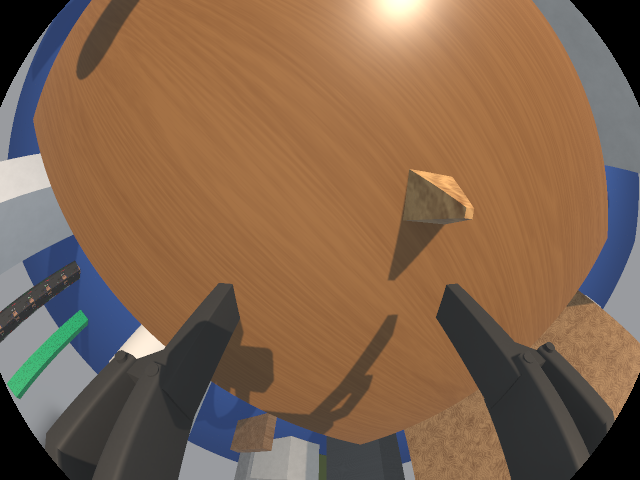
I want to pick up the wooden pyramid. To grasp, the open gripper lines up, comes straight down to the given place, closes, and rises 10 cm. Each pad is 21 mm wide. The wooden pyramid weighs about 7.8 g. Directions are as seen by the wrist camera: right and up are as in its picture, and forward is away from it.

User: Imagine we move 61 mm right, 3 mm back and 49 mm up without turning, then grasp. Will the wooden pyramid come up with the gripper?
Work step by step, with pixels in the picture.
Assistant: Open fingertips: (368, 197) and (519, 211)
Their height above the table: 20 mm
Way in: clear.
The fingers overlap it by 20 mm from their tips.
Width at the pads: 16 mm
Once gripped, the pads press on it about 15° from head-on.
Weight: about 7.8 g
Center of mass: (438, 201), 0 mm horizontally from the middle of where it's gripped
The pads can hold that.
Answer: Yes
